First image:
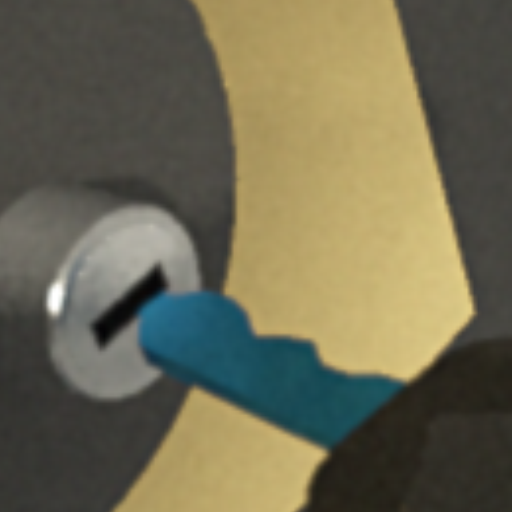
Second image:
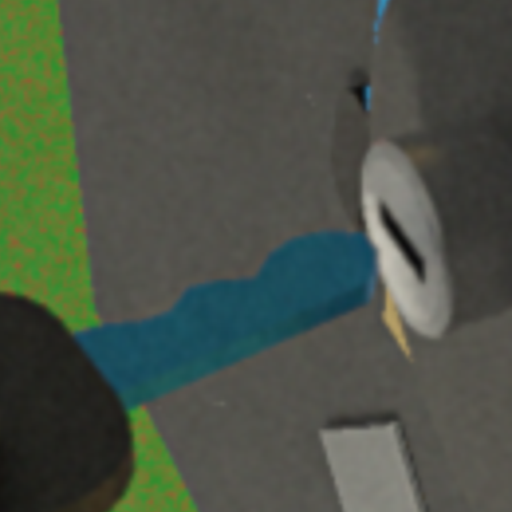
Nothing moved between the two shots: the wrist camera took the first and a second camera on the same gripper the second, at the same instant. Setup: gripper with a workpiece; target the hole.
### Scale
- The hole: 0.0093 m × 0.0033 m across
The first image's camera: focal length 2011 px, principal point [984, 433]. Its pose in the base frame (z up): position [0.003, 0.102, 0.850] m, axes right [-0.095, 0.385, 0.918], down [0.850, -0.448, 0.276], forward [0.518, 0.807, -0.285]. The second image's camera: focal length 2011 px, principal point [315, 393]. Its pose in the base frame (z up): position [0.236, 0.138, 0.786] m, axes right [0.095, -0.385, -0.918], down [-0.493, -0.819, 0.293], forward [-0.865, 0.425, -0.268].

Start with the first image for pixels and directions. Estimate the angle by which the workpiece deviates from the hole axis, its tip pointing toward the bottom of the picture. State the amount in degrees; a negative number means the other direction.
-6

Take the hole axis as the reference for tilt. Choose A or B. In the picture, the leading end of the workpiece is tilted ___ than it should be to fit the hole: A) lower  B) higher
B
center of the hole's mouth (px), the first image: [129, 305]

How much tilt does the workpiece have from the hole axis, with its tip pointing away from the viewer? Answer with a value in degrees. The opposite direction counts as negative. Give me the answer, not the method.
+6
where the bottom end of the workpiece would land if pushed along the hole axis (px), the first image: [129, 304]
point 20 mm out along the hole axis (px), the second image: [186, 305]
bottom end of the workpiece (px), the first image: [155, 313]
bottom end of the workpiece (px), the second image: [371, 251]
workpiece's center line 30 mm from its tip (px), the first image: [411, 434]
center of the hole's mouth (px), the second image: [402, 240]
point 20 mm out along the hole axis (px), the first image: [317, 366]
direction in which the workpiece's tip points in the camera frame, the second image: [0.85, -0.39, 0.34]
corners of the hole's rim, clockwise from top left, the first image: [87, 325], [159, 259], [170, 286], [99, 352]
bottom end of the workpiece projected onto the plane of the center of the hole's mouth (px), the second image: [402, 241]
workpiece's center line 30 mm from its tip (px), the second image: [59, 387]

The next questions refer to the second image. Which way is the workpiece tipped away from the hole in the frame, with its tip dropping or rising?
rising

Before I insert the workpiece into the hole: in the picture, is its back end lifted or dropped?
Dropped
